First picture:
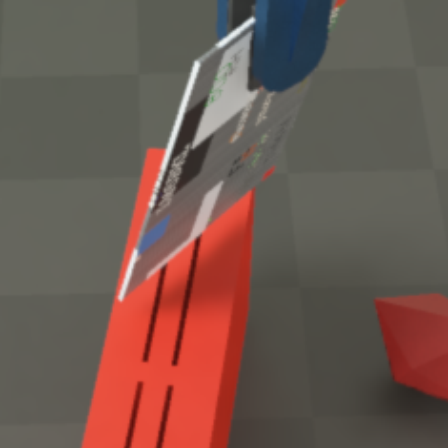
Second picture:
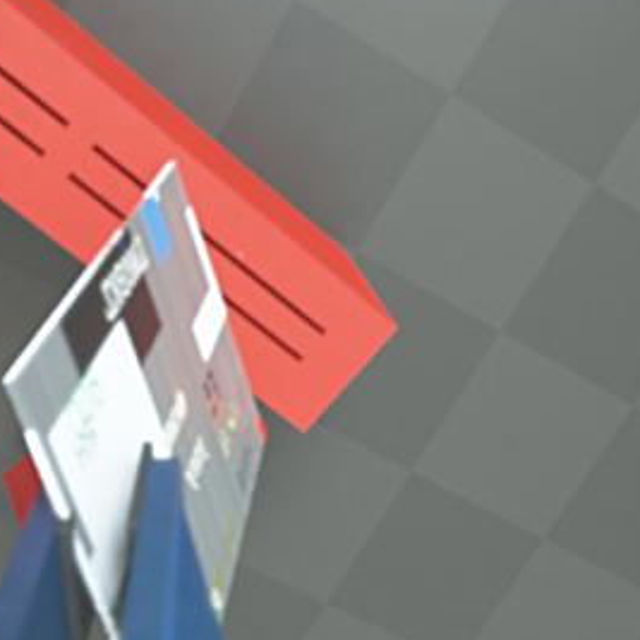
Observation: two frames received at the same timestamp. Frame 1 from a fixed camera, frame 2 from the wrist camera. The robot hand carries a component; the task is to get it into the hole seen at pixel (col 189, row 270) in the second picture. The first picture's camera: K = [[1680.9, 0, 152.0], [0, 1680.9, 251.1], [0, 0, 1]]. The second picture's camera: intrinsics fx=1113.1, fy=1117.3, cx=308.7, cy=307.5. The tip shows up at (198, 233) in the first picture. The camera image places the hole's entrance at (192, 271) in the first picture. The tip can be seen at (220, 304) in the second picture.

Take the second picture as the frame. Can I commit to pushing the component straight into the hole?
Not yet. Swing the component's back end 12.5° right and 4.1° to the near side, pivoting on its tip. Roll it 32.6° counterclockwise, as seen from its back end. Move the component 4 mm left and 6 mm to the near side. Then guide it straight in.

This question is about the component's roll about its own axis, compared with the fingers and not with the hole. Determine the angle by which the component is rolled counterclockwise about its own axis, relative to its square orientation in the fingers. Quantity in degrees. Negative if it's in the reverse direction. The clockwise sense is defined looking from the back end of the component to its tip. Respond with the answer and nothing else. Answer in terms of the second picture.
13.8
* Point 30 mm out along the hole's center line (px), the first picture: (193, 185)
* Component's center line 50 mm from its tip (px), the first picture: (247, 104)
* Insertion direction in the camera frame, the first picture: [0.01, 0.64, 0.77]
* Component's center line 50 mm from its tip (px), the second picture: (165, 440)
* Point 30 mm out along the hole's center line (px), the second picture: (195, 319)
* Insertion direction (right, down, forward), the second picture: [-0.13, -0.28, 0.95]
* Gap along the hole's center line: 5 mm
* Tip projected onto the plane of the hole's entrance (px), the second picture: (218, 296)
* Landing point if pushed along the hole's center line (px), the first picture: (197, 248)

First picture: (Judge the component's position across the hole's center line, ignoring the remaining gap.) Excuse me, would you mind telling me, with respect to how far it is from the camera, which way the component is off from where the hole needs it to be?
Too far from the camera

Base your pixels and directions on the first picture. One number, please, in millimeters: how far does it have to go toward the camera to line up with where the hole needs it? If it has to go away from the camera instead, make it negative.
+7 mm
